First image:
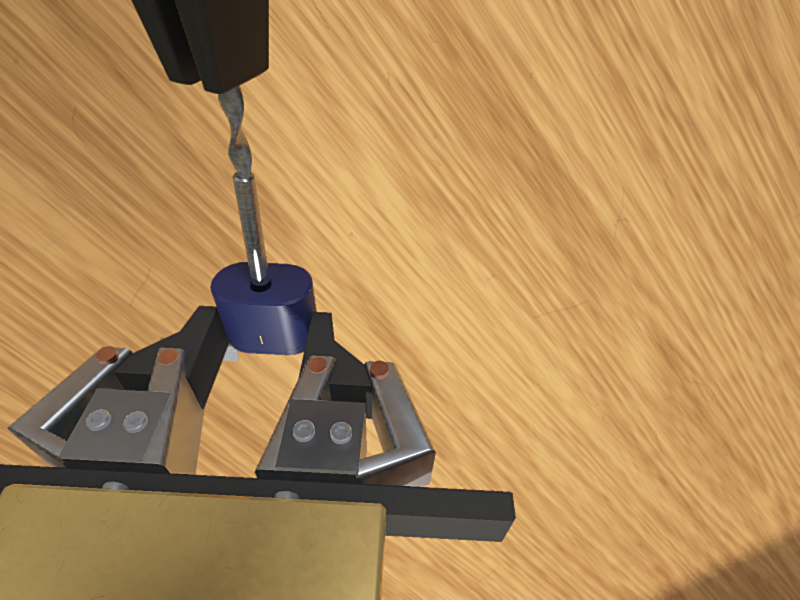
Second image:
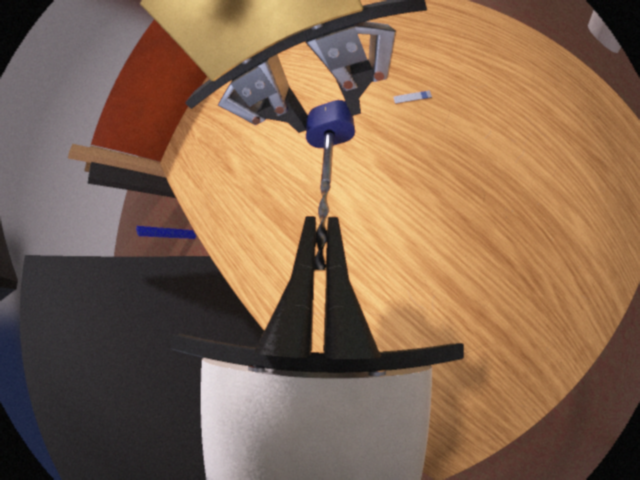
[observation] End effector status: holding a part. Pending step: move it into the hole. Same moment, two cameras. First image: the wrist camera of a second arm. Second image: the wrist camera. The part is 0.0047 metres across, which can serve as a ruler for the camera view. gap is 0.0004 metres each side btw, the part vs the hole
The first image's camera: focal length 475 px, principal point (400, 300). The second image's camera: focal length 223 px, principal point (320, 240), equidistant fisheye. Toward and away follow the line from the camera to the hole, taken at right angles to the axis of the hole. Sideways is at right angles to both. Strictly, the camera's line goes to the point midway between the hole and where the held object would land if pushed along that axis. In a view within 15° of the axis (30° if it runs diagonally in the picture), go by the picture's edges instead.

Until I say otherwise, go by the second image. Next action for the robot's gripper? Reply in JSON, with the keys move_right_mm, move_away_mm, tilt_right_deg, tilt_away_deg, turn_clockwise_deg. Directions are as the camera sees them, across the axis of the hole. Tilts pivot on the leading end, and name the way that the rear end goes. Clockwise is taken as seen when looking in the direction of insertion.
{"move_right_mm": 0.0, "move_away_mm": -0.3, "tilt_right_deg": 2, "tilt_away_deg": -2, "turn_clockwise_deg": 0}
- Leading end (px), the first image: (260, 280)
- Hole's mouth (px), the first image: (260, 284)
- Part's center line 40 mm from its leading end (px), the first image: (237, 138)
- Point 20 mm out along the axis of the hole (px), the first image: (245, 223)
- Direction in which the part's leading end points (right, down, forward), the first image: [-0.09, 0.70, 0.71]
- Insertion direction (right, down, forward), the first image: [-0.03, 0.69, 0.72]
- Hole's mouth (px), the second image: (329, 134)
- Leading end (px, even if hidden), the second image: (329, 135)
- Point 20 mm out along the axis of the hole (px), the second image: (329, 160)
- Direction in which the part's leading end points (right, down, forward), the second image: [0.07, -0.92, 0.38]
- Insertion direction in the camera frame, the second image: [0.03, -0.91, 0.42]
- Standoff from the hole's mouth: 1 mm
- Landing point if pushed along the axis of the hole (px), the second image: (329, 134)
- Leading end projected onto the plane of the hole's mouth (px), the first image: (261, 283)
